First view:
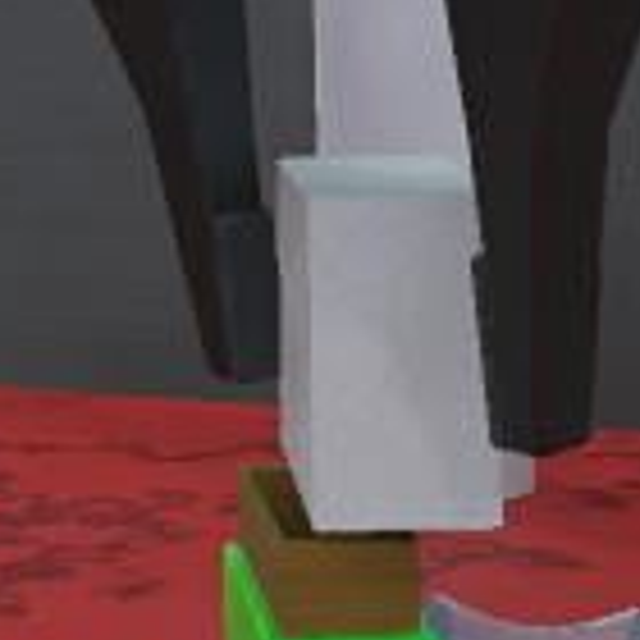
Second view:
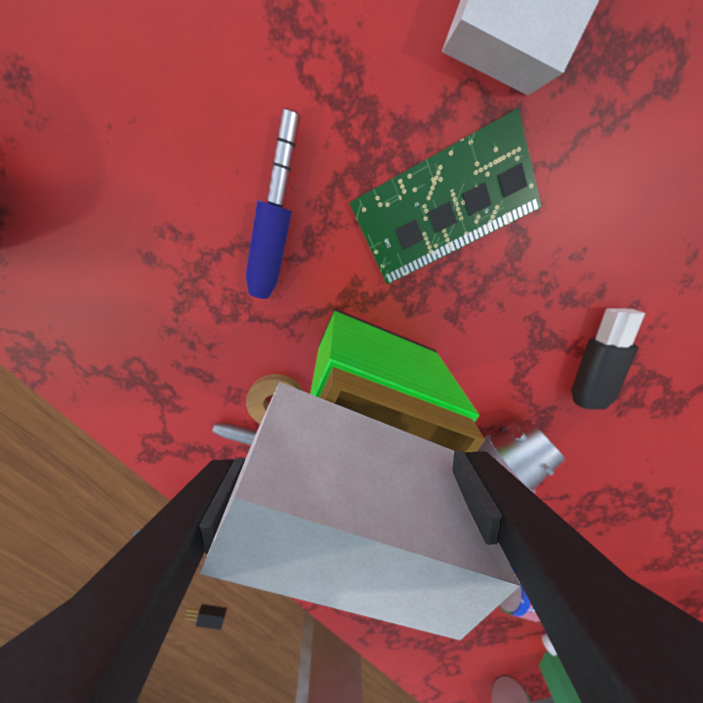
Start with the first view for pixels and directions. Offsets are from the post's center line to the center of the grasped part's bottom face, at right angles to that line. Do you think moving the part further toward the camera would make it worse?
Yes
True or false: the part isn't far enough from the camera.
True
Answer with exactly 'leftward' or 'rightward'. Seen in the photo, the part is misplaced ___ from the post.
rightward
